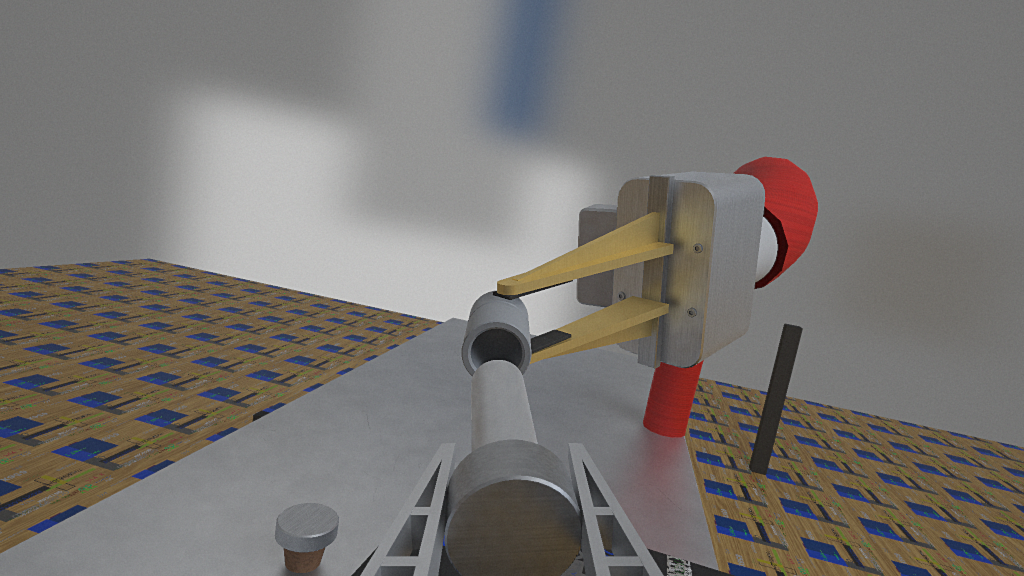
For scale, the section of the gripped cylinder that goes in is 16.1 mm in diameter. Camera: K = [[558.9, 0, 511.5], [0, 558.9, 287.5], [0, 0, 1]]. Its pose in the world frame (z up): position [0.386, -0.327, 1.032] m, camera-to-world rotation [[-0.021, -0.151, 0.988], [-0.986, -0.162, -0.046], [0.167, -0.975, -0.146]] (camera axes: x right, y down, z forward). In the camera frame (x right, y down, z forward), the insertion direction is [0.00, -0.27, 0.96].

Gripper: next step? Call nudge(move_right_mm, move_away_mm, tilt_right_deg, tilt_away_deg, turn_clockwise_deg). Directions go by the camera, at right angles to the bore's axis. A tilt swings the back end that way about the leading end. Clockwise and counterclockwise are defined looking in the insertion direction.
nudge(-0.8, -0.1, -4, 0, 0)

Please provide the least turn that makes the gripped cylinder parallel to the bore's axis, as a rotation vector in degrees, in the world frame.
[1, -1, -4]

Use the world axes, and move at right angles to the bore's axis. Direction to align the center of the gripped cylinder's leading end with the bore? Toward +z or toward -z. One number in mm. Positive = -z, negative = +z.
0.0

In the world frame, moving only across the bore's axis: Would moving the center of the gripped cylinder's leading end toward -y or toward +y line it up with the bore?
+y

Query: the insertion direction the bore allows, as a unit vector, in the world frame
[0.99, 0.00, 0.12]
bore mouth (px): [496, 354]
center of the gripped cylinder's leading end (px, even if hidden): [497, 381]
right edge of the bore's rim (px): [522, 355]
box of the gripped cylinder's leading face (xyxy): [477, 363, 517, 400]
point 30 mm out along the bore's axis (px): [493, 393]
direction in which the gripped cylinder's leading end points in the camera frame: [-0.07, -0.27, 0.96]
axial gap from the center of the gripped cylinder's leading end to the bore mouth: 21.7 mm
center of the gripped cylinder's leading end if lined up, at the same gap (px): [494, 381]
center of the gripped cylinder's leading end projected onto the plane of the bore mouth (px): [498, 354]
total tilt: 4°
